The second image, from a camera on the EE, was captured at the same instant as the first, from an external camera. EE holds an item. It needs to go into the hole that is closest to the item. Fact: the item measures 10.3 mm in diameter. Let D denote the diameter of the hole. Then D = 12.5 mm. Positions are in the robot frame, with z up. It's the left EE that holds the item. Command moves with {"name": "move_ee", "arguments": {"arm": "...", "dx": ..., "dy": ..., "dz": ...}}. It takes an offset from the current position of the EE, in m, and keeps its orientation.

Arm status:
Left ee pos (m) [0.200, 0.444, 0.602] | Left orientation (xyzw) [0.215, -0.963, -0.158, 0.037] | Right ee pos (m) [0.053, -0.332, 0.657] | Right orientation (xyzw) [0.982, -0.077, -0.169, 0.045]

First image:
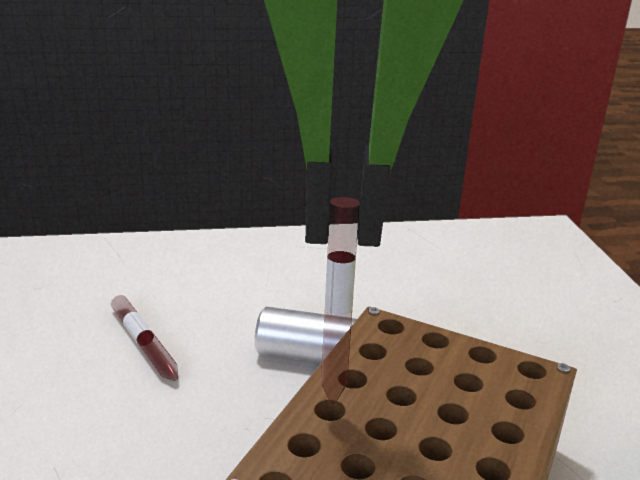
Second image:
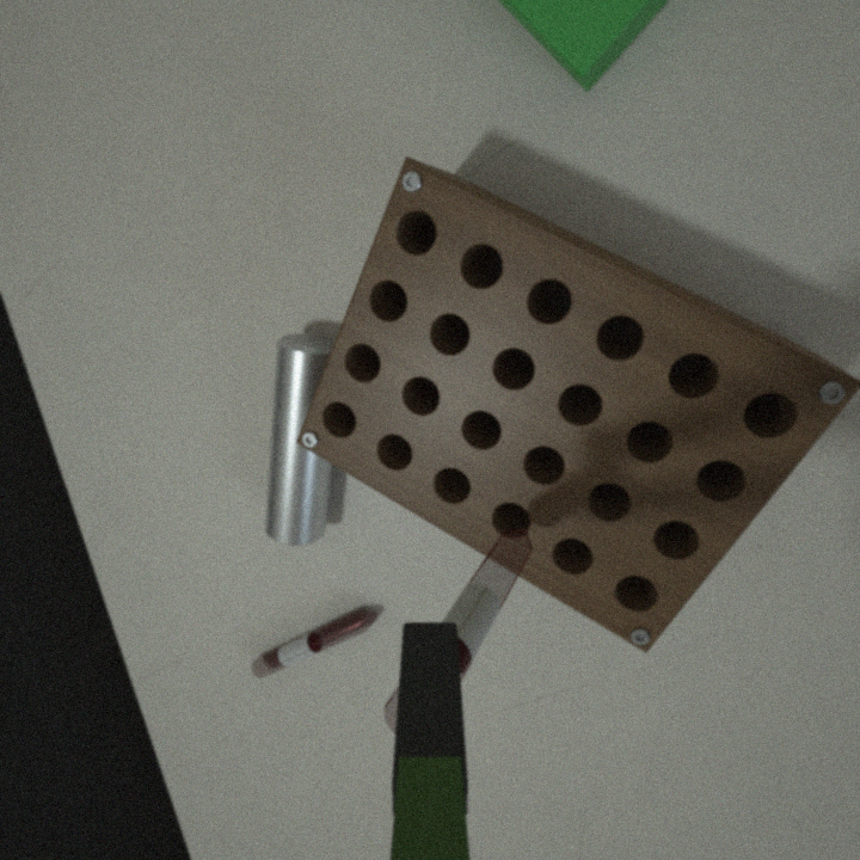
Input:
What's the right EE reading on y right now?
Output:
-0.332 m

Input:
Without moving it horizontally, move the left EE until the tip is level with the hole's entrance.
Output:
{"name": "move_ee", "arguments": {"arm": "left", "dx": 0.000, "dy": 0.000, "dz": -0.009}}
